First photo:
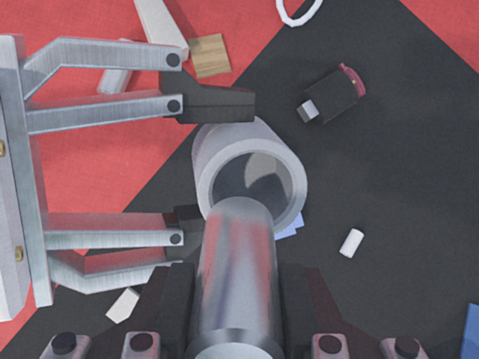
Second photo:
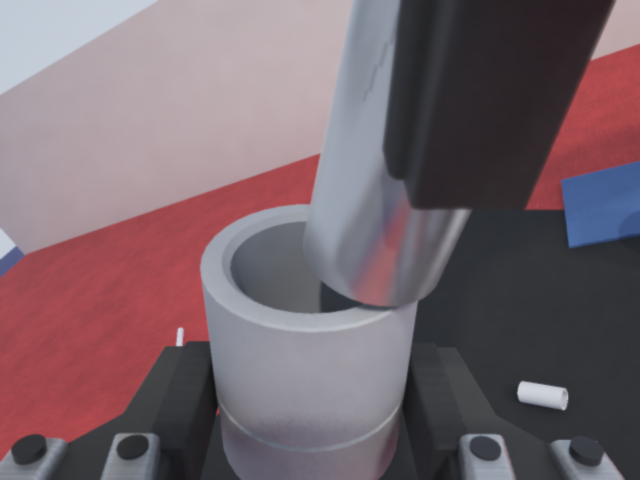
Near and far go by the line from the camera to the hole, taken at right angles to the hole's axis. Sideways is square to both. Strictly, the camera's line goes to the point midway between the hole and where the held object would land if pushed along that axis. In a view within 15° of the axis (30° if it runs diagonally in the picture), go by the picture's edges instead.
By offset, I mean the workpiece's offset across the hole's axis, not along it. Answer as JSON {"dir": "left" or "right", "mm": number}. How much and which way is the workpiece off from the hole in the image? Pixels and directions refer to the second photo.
{"dir": "right", "mm": 9.6}
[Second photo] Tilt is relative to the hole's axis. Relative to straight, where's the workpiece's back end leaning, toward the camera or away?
It's leaning toward the camera.
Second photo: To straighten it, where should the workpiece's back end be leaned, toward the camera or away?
It should be leaned away from the camera.
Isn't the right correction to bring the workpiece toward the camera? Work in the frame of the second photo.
No
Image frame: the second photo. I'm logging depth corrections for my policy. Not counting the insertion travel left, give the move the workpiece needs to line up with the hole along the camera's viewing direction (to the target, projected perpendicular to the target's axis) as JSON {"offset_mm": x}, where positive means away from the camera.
{"offset_mm": 4.1}
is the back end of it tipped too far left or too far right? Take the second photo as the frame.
right
